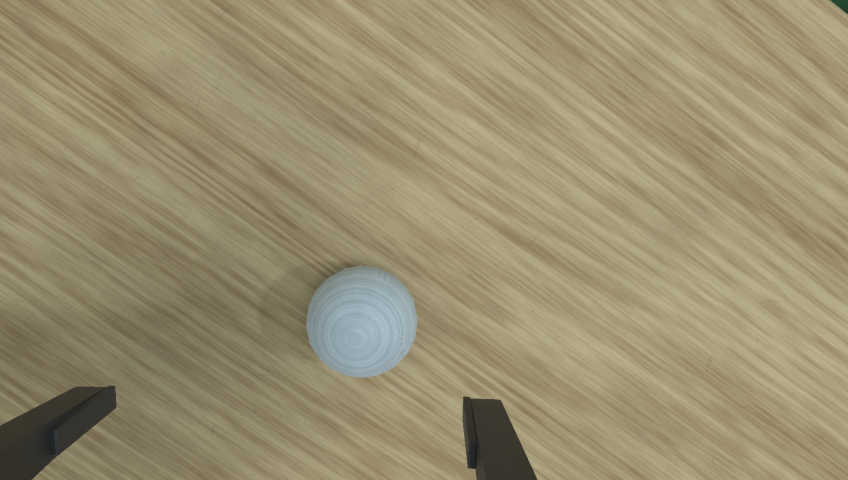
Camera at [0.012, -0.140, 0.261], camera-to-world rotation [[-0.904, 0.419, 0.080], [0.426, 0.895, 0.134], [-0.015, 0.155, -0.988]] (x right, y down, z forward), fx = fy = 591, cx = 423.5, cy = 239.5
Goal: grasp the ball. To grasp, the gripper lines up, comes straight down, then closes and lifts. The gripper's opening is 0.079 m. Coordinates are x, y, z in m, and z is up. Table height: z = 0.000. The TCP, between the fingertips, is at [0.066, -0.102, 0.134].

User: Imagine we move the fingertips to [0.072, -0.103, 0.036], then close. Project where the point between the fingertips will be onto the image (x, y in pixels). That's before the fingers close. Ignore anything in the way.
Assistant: [333, 299]

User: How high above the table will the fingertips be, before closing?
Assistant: 0.036 m

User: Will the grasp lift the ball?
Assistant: No.

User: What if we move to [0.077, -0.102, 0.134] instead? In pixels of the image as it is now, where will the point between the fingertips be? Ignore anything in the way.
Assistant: [244, 421]

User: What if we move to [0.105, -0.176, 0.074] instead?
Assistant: [115, 170]

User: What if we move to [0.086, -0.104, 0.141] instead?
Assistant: [196, 440]
